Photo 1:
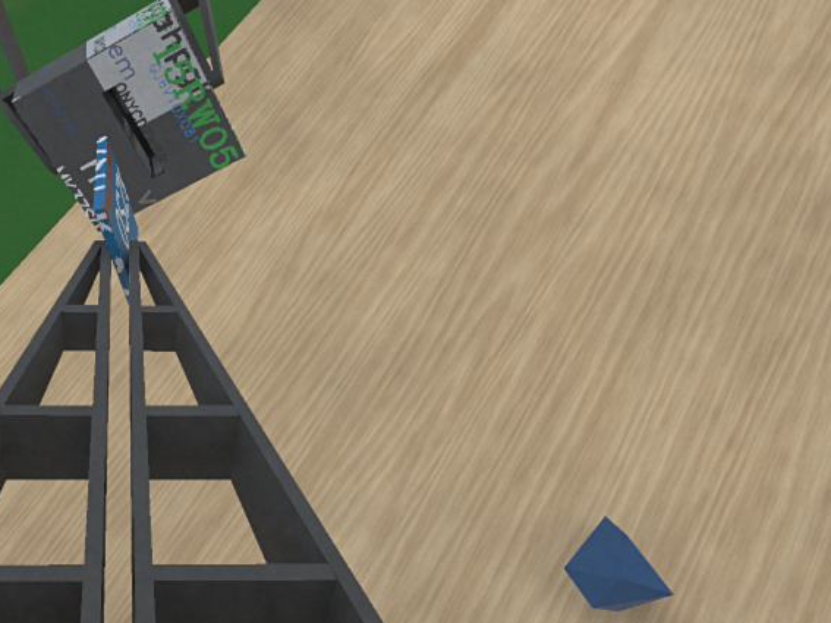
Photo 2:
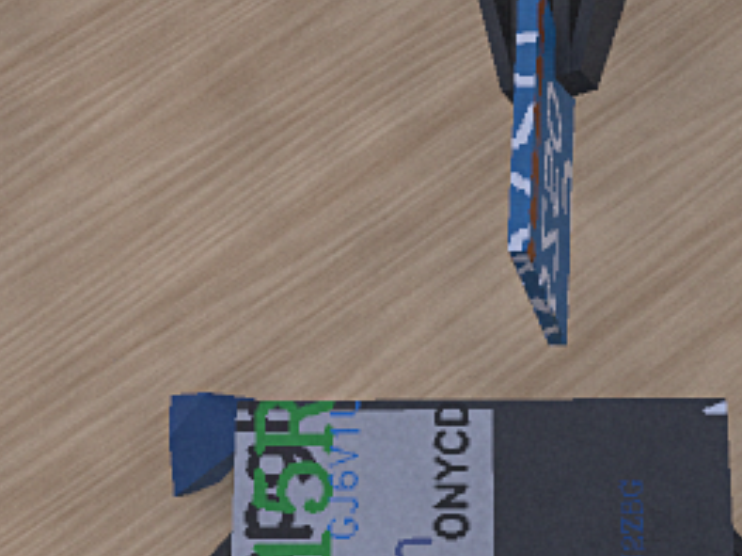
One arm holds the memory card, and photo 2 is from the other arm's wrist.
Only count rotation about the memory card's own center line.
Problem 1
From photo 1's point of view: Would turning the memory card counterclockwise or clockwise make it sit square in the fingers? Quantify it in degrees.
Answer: clockwise, 17°
